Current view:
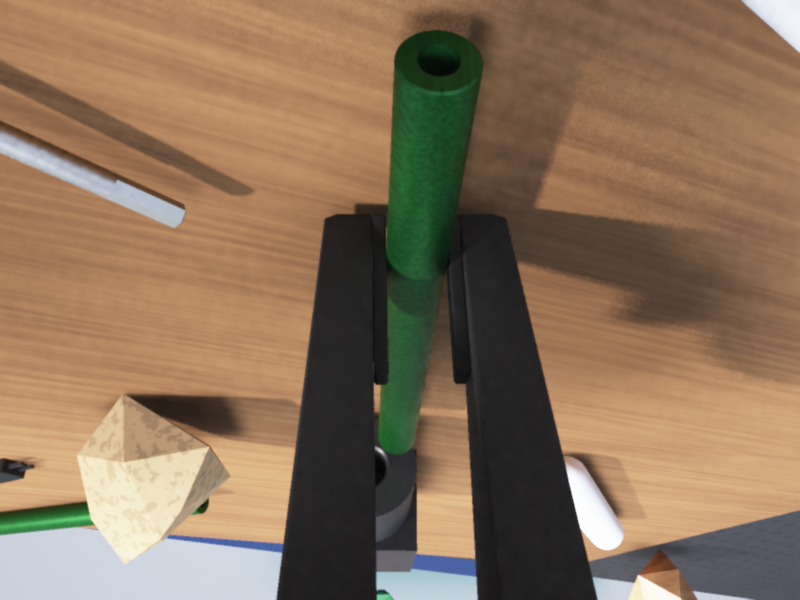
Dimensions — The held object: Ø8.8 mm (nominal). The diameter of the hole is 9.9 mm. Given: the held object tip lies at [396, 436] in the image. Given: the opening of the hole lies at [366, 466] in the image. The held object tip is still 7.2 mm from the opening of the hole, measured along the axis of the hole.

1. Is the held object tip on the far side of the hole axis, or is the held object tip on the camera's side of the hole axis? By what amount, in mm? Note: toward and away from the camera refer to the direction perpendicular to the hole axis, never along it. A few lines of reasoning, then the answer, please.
Tip at [396, 436], hole at [366, 466]
Gap along the axis ≈ 7.2 mm
Pushed straight in, it lands at [395, 445]
Its miss has a component of 22.3 px away from the camera
Scale that way ≈ 3.99 px/mm
Offset = 22.3 / 3.99 = 5.6 mm
Final answer: far side, 5.6 mm

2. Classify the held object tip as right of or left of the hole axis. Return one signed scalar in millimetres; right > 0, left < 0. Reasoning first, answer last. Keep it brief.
Tip at [396, 436], hole at [366, 466]
Gap along the axis ≈ 7.2 mm
Pushed straight in, it lands at [395, 445]
Its miss has a component of 27.9 px right
Scale that way ≈ 4.07 px/mm
Offset = 27.9 / 4.07 = 6.9 mm
Final answer: 6.9

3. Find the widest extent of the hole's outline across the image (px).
40 px

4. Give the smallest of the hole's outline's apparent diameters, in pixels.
39 px

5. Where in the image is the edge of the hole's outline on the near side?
[365, 486]

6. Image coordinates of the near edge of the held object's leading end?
[395, 454]

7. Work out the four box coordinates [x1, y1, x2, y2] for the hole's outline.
[346, 446, 386, 486]

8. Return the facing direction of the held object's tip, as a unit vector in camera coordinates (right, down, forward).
[-0.04, 0.47, 0.88]

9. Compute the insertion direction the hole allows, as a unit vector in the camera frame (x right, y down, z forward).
[-0.04, 0.47, 0.88]

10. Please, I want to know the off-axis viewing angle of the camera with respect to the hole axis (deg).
15°
